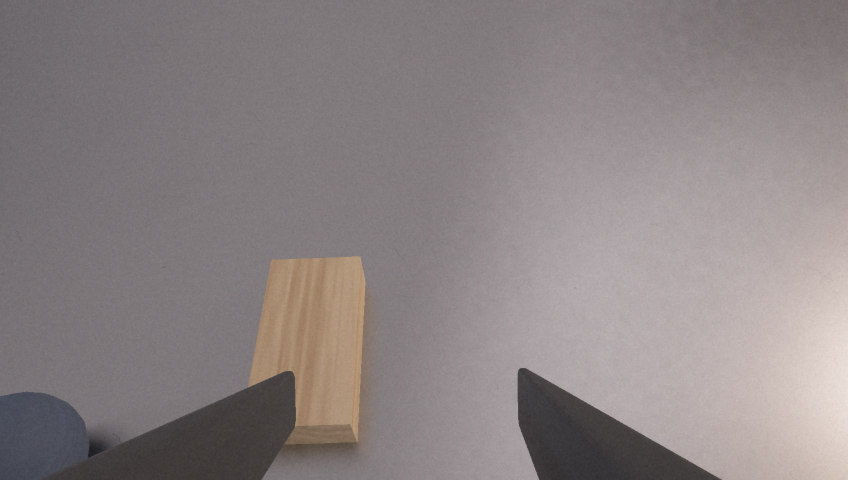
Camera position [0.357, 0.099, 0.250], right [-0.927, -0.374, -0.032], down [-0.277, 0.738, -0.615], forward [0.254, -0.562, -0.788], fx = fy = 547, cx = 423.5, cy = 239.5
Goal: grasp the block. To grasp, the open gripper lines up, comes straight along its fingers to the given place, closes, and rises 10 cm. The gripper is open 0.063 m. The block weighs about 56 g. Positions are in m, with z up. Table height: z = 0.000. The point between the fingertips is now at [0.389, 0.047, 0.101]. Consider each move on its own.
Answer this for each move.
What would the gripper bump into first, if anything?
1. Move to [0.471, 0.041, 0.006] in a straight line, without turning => The block
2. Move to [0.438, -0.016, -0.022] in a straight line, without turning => The block
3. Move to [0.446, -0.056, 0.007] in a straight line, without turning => The block
